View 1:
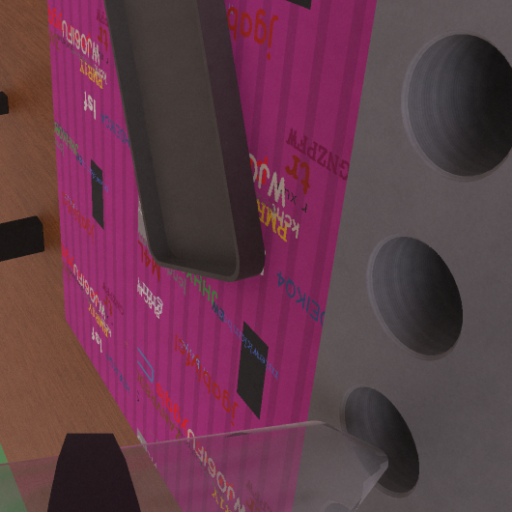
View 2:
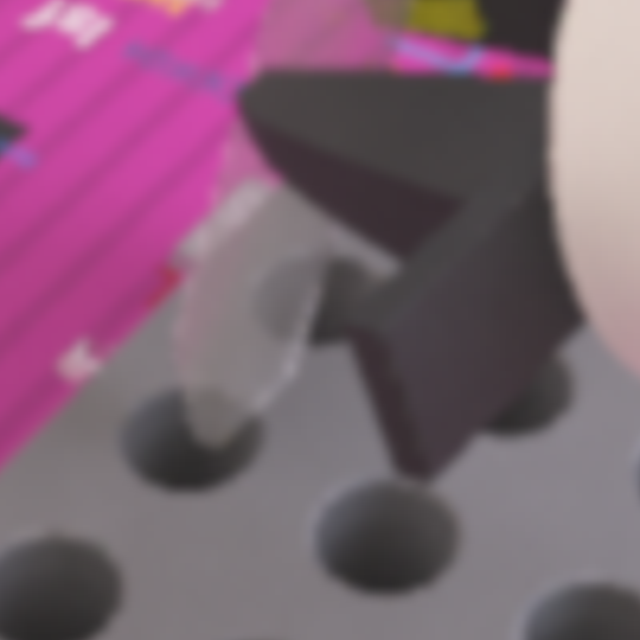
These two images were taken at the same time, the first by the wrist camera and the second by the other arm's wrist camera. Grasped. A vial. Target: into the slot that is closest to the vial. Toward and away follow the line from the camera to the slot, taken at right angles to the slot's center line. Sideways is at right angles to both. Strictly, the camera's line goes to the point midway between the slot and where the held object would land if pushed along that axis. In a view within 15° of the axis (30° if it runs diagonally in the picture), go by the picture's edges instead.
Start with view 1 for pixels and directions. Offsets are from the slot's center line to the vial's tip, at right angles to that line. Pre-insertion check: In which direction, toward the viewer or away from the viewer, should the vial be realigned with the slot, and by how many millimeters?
Away from the viewer, 2 mm
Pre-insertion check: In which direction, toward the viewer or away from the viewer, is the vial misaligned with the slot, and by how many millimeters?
Toward the viewer, 2 mm
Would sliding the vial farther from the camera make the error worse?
No
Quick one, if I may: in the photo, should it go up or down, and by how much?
Up, 4 mm
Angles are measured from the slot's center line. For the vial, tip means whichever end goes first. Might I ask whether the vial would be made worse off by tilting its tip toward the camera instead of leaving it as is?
No
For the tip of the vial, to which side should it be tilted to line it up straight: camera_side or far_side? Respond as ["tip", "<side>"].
["tip", "camera_side"]
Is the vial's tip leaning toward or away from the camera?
It's leaning away from the camera.
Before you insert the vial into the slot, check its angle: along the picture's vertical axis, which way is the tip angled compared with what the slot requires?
Down
